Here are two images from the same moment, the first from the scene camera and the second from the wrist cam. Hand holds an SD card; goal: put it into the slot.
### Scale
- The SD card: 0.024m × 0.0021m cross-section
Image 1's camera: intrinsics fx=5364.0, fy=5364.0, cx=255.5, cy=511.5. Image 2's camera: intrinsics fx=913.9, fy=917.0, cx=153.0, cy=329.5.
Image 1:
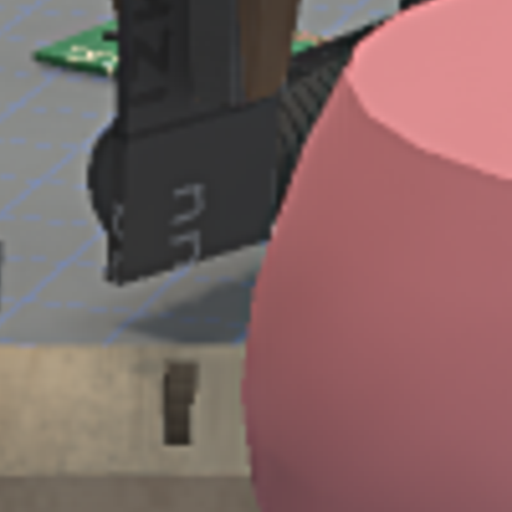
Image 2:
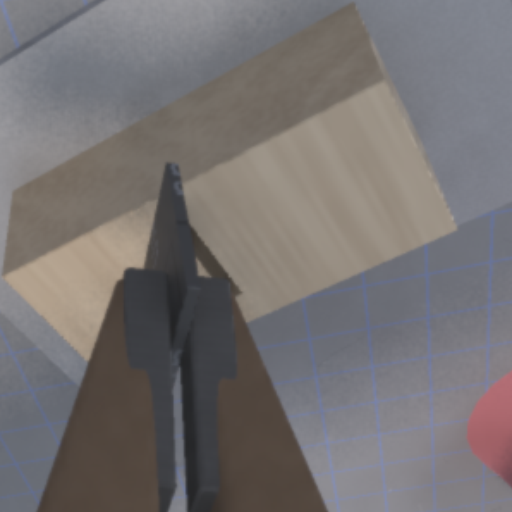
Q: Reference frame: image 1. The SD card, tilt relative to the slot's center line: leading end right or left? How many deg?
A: 3 degrees left

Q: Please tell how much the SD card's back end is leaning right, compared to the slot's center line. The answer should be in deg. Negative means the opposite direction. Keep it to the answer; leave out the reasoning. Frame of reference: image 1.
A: 3

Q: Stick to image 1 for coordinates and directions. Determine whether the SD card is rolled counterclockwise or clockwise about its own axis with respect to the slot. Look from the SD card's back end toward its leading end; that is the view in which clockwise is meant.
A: clockwise

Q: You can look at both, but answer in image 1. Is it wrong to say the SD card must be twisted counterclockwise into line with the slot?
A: No

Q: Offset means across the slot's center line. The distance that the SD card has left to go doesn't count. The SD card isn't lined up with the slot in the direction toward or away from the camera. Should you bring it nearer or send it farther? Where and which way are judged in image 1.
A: Nearer

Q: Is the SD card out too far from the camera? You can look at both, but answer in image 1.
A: Yes
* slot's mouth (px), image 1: (178, 402)
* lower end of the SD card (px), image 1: (189, 261)
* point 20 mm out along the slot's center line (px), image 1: (176, 222)
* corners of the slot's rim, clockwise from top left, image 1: (165, 361), (195, 361), (191, 445), (160, 445)
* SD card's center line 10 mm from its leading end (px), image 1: (194, 173)
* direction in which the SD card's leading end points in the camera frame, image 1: [-0.06, 0.93, 0.37]
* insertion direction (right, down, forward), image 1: [0.00, 0.93, 0.37]
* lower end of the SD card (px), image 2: (159, 220)
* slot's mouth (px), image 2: (205, 258)
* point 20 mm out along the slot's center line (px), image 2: (213, 331)
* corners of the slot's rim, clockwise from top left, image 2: (165, 219), (180, 212), (242, 294), (228, 300)
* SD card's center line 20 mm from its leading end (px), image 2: (170, 295)
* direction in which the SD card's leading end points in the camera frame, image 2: [-0.08, -0.69, 0.72]
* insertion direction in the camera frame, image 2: [-0.03, -0.71, 0.70]
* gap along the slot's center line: 9.0 mm
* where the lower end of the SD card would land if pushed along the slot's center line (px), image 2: (157, 188)
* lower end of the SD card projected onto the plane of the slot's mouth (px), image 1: (189, 340)
